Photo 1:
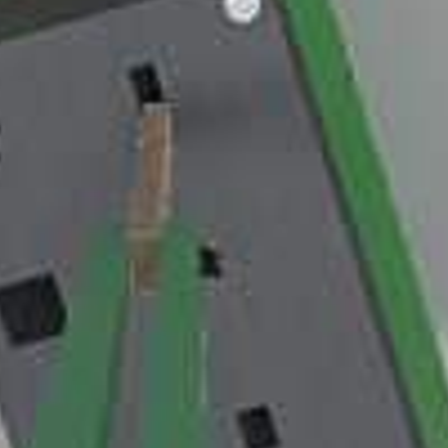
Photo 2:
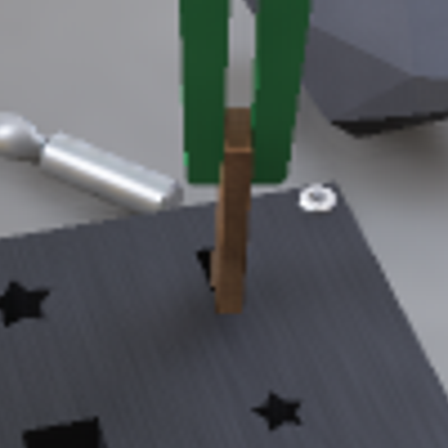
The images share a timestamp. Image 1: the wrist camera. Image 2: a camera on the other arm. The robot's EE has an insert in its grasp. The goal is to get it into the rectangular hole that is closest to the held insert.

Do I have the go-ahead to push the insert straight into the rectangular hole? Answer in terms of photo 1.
Not yet. Tilt the insert's tail end 5° toward the camera, pivoting on its leading end. Roll it 14° counterclockwise, as seen from its tail end. Shift the insert 2.7 mm left and 6.3 mm toward the camera. Then guide it straight in.
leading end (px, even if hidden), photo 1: (158,127)
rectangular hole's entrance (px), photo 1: (148,92)
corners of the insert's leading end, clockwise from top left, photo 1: (146,104), (165,103), (169,149), (150,150)
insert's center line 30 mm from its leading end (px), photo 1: (148,228)
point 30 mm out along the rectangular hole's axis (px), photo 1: (136,174)
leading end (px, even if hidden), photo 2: (227,292)
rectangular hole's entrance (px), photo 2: (217,268)
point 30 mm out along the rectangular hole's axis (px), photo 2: (223,133)
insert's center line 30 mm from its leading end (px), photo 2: (235,167)
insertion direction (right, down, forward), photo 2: [-0.05, 0.72, 0.69]
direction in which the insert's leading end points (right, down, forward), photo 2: [-0.06, 0.66, 0.75]
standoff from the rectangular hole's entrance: 0.5 mm
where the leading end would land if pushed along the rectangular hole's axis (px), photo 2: (227,294)
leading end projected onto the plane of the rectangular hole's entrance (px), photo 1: (158,126)
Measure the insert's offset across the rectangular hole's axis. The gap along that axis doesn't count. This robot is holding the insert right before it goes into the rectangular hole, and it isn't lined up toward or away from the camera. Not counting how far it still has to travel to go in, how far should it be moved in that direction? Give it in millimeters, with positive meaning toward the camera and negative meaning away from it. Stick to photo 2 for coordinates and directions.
-6.6 mm
